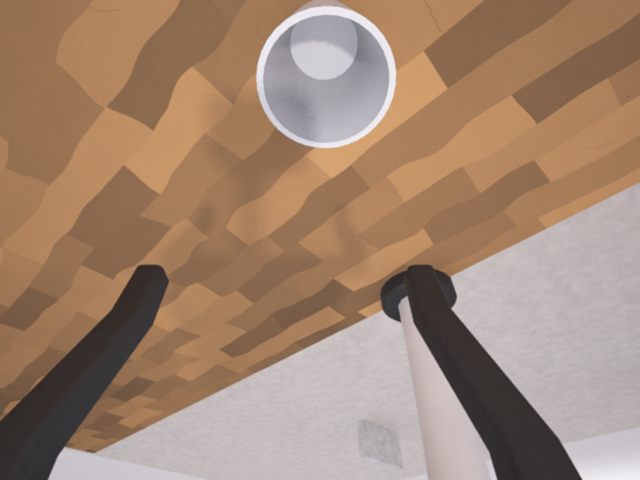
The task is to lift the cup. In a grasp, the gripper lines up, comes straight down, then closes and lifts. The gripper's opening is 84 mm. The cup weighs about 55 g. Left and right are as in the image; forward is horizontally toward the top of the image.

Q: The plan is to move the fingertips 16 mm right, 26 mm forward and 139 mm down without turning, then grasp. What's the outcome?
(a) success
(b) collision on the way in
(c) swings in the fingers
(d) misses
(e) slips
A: a

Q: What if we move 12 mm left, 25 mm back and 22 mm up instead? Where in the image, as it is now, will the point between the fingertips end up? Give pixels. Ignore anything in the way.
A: (252, 367)

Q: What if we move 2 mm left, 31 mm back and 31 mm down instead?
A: (289, 266)

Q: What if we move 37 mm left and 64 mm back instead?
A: (216, 362)

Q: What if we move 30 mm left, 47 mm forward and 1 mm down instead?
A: (161, 156)
